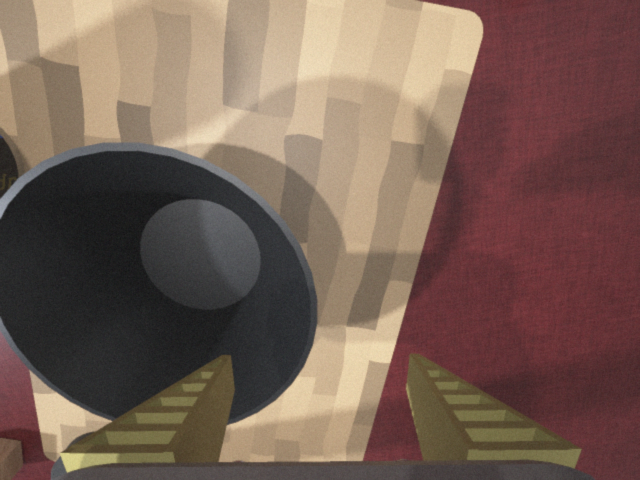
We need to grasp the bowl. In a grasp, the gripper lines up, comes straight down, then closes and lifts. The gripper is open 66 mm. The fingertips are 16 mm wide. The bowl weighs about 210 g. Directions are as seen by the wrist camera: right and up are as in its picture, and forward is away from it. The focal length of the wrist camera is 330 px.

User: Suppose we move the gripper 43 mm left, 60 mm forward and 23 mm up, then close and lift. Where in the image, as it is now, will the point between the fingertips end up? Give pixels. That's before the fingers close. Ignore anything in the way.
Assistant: [242, 287]

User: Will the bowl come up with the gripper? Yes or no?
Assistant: No

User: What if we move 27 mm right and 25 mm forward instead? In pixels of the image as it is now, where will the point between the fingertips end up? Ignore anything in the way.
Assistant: [379, 349]
